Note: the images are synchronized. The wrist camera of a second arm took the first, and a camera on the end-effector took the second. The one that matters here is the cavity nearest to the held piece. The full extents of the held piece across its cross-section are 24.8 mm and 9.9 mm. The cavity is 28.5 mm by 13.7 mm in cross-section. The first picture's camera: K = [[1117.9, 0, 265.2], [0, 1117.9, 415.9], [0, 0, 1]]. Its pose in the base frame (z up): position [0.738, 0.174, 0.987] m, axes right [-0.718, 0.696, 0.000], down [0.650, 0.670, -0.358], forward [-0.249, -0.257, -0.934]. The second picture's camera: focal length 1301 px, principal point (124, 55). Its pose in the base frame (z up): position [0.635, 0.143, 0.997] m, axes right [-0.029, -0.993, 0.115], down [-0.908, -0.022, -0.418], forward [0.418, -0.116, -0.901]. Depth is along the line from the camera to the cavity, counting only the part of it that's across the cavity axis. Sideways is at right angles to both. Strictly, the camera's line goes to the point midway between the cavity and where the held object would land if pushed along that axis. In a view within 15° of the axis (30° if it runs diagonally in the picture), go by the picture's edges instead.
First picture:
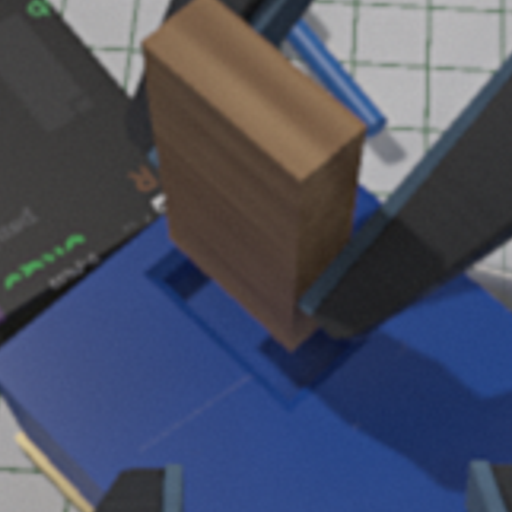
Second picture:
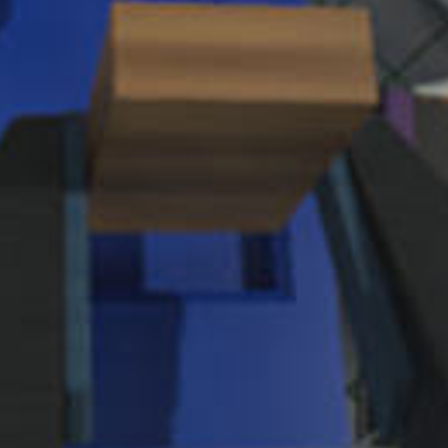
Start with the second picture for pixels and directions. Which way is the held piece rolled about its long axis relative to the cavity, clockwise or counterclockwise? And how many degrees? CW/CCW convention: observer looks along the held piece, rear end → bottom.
0°
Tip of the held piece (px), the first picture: (254, 272)
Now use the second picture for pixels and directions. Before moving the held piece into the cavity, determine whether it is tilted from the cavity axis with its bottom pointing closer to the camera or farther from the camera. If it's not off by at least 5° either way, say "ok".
ok
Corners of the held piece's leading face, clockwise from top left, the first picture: (169, 239), (219, 197), (340, 307), (290, 352)
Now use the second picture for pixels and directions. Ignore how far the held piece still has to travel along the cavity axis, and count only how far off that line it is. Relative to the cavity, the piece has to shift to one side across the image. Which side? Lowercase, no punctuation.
right
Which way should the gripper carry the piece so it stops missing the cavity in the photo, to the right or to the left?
It should carry it to the right.
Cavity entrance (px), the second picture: (169, 236)
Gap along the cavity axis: 13.6 mm
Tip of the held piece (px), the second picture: (176, 193)
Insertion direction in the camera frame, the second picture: [-0.11, 0.42, 0.90]
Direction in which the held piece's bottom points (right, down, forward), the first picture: [0.00, 0.36, 0.93]
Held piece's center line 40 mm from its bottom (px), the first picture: (252, 94)
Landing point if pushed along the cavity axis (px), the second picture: (161, 226)
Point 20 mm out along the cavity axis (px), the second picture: (194, 187)
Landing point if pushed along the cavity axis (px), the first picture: (255, 315)
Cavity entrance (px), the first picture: (256, 305)
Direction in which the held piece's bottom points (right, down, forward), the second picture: [-0.12, 0.41, 0.90]
